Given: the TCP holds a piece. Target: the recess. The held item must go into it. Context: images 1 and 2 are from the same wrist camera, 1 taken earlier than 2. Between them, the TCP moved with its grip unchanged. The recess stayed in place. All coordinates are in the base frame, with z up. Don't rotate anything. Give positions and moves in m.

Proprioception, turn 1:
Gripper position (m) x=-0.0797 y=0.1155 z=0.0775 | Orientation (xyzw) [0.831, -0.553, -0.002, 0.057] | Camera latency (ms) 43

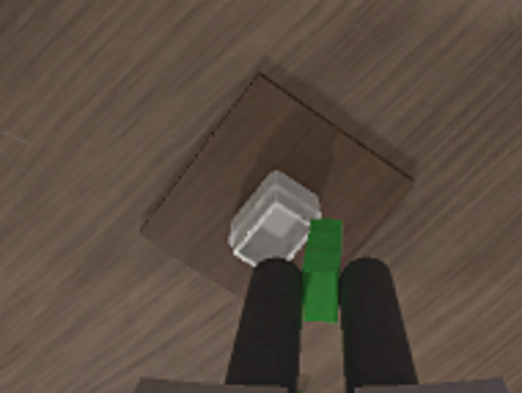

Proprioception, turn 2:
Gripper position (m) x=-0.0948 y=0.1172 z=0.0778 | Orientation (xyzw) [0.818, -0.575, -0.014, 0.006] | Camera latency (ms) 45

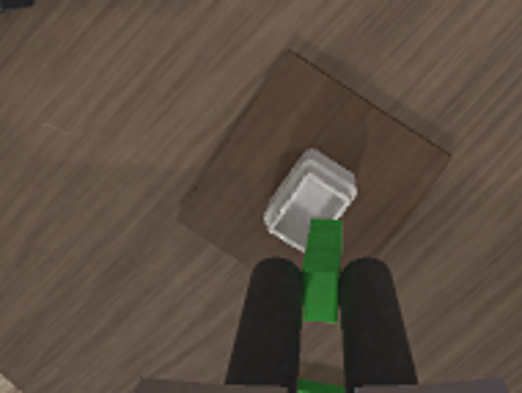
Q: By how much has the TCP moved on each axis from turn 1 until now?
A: x=-0.0151 y=0.0017 z=0.0003
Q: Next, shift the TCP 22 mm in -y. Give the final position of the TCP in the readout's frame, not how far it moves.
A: x=-0.0948 y=0.0952 z=0.0778
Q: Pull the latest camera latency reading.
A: 45 ms
